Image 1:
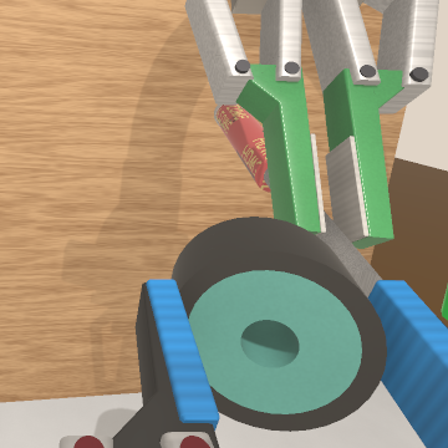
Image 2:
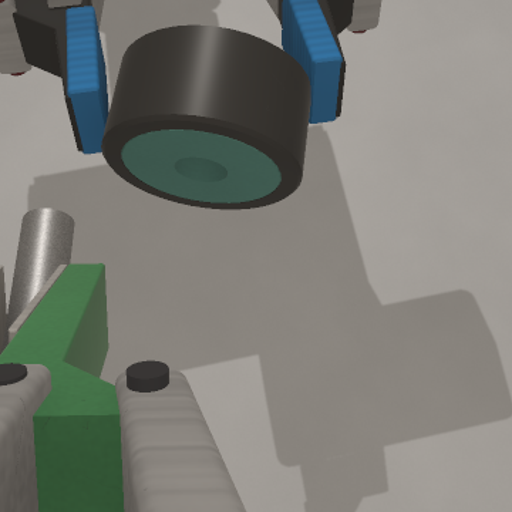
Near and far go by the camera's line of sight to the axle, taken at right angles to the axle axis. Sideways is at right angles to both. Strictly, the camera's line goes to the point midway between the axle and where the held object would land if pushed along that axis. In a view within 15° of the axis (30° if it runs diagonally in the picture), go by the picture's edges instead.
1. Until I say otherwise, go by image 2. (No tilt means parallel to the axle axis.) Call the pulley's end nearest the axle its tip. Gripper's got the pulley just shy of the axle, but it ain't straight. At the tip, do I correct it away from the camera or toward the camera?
Toward

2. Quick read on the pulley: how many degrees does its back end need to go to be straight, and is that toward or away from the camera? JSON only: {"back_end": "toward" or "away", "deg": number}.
{"back_end": "away", "deg": 11}

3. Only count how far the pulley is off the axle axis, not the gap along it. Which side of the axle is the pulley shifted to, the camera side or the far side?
The camera side, 7 mm.

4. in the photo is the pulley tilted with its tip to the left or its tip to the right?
left

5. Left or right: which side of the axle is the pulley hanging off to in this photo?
right

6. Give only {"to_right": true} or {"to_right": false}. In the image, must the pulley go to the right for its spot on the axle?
{"to_right": false}

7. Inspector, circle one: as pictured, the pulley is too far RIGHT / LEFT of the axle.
Right
